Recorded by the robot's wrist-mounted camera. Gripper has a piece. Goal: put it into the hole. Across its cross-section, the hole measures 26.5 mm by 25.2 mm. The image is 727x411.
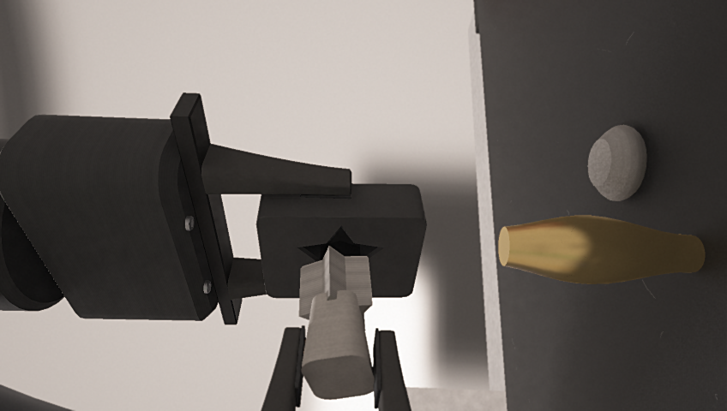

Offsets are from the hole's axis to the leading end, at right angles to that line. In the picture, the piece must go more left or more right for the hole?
More right
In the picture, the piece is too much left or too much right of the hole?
Too much left
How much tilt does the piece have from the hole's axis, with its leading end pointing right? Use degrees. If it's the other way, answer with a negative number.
-1
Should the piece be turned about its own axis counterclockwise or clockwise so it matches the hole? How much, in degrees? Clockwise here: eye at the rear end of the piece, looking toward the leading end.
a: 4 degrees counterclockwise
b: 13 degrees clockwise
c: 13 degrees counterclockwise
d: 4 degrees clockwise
b
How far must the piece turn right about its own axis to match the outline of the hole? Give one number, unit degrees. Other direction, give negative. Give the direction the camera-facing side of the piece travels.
13
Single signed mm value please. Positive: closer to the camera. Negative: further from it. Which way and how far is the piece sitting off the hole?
12.6
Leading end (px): (336, 267)
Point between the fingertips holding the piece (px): (339, 337)
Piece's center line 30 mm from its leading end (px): (339, 355)
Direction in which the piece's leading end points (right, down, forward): [-0.07, -0.68, 0.73]
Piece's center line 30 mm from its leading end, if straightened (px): (336, 355)
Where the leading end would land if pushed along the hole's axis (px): (336, 232)
